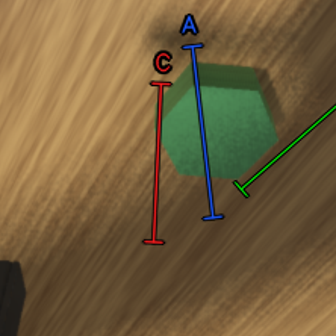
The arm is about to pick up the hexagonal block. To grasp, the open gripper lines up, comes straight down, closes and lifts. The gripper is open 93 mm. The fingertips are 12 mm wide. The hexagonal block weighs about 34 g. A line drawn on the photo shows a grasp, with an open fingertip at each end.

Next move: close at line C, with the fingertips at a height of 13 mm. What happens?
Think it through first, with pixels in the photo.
Open fingertips: (153, 242) and (161, 83)
Way in: clear.
The fingers overlap it by 8 mm from their tips.
They only catch its edge, so the first finger pushes it aside.
Answer: A finger catches its edge, and pushes it aside.
